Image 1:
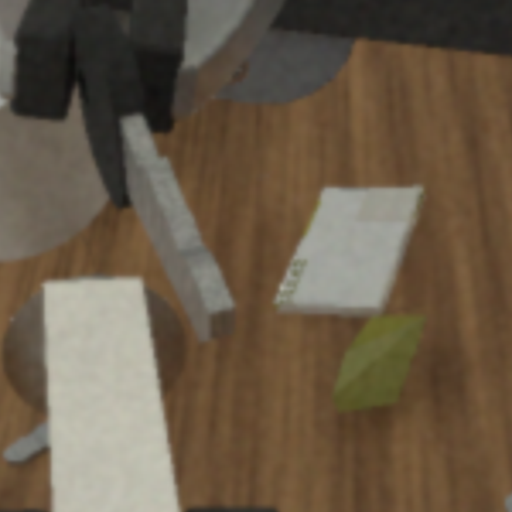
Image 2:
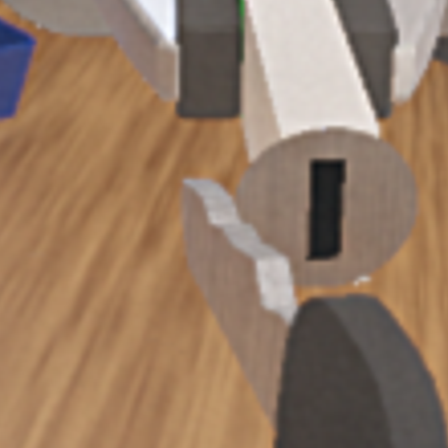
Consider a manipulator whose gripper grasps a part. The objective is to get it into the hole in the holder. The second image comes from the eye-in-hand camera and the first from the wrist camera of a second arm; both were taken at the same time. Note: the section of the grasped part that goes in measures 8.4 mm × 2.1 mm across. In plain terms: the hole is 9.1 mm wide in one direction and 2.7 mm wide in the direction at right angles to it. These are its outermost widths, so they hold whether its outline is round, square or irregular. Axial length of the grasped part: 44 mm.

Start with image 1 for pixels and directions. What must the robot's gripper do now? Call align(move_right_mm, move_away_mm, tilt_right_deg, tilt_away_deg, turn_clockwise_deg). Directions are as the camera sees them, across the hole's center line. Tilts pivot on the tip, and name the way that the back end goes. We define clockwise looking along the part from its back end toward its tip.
align(-10.2, 0.5, 10, 5, -6)

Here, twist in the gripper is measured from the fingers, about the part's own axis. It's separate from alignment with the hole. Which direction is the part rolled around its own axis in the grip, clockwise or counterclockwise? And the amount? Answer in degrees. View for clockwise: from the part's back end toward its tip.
clockwise, 11°
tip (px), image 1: (222, 322)
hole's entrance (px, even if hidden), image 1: (94, 353)
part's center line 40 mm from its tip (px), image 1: (98, 83)
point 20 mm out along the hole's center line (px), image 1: (82, 223)
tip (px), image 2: (195, 195)
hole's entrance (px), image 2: (325, 210)
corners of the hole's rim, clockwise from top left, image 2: (310, 158), (346, 157), (340, 258), (306, 260)
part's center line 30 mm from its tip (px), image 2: (326, 422)
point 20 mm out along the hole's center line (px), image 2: (370, 368)
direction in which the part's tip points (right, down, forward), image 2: [-0.34, -0.51, 0.79]
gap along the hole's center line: 0 mm
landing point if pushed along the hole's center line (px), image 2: (194, 192)
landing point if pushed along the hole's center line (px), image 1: (223, 326)

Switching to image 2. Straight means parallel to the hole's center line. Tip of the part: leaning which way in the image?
Left

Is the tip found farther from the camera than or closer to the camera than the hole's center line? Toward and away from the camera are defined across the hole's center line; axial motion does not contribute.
closer

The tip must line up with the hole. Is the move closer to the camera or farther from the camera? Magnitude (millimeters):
farther, 4 mm

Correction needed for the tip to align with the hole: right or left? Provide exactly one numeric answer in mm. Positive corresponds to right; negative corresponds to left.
9
